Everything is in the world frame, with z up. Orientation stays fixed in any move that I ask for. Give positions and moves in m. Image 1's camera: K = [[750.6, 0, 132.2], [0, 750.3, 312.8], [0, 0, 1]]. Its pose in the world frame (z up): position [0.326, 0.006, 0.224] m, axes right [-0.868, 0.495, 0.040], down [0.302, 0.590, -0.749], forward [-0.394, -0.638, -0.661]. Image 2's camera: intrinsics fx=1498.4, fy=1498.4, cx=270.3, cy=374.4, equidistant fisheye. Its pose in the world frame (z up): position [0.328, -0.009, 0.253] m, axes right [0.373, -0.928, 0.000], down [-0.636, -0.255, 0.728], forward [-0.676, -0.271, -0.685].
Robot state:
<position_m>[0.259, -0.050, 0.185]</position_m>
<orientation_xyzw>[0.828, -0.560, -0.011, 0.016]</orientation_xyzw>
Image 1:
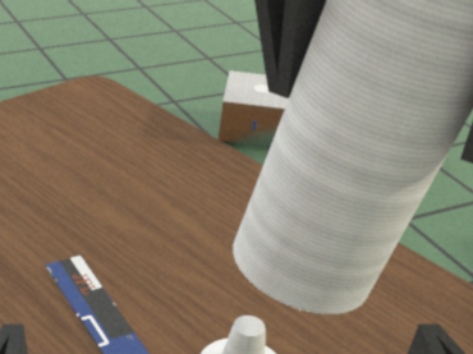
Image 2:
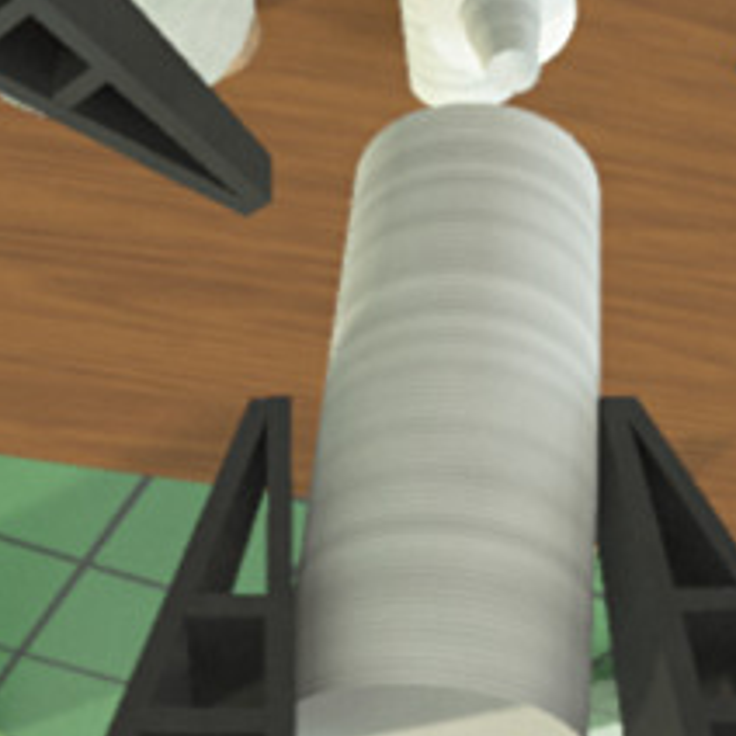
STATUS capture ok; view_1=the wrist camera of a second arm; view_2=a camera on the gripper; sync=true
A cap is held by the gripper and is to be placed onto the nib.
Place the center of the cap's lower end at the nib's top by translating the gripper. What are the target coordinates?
[0.265, -0.052, 0.175]
